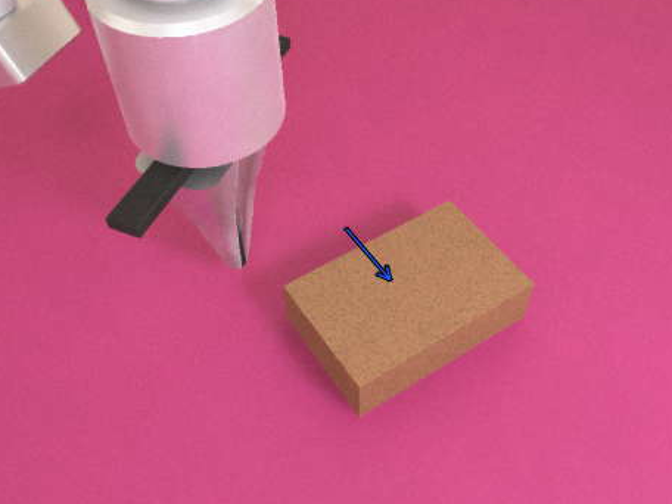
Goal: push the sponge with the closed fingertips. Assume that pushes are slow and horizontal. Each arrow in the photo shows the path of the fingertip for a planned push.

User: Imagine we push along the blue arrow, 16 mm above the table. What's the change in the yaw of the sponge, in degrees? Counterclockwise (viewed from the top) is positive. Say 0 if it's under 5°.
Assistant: 0
